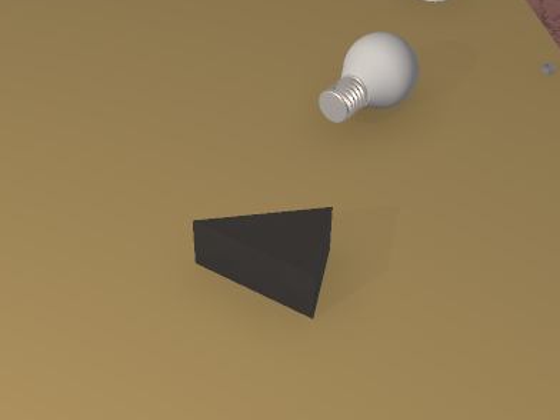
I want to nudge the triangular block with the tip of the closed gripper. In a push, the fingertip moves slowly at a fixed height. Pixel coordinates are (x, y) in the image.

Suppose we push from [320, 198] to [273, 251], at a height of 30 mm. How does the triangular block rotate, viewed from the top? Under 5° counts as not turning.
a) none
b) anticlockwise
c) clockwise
c
